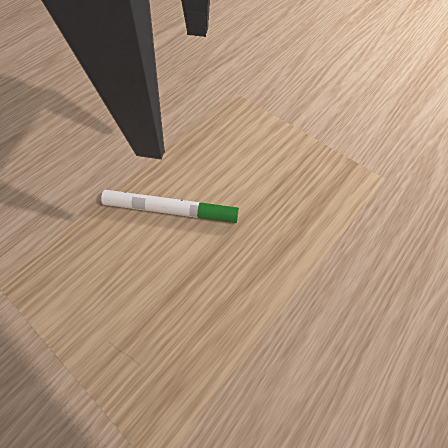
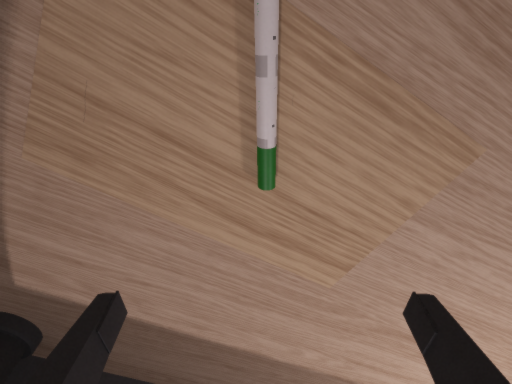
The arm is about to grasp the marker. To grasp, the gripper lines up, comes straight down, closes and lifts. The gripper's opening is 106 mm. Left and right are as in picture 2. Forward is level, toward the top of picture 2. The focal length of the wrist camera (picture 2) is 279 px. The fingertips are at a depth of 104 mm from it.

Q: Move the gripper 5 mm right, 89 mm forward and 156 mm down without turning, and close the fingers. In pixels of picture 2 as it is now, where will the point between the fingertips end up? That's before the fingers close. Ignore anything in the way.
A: [268, 13]

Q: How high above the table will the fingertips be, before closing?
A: 3 mm

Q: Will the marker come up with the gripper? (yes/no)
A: yes
